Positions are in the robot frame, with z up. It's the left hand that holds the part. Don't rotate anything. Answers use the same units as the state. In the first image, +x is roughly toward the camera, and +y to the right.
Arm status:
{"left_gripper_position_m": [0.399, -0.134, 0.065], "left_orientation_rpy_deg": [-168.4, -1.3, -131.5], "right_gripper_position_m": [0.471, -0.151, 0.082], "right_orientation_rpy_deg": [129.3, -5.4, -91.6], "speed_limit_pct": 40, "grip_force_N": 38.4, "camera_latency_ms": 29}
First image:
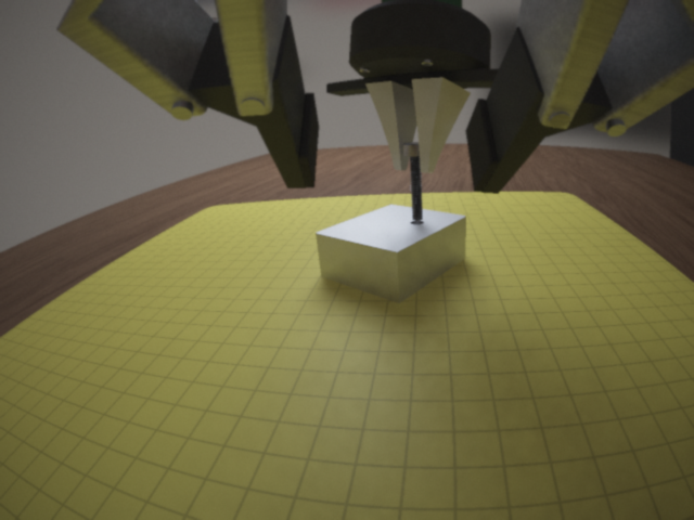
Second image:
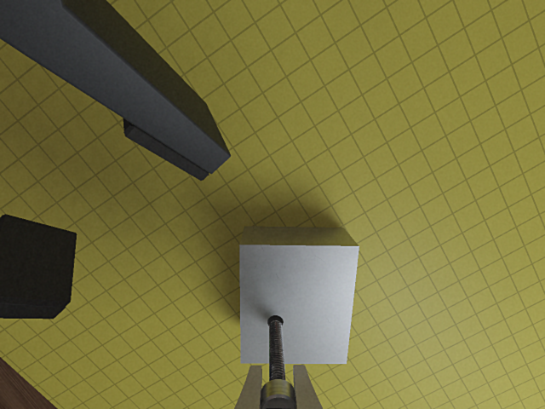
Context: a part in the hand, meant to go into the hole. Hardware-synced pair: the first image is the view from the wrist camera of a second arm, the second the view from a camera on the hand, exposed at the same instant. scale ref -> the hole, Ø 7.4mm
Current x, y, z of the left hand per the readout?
[0.399, -0.134, 0.065]
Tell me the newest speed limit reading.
40%
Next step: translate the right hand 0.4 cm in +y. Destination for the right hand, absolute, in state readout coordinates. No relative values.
[0.471, -0.147, 0.082]
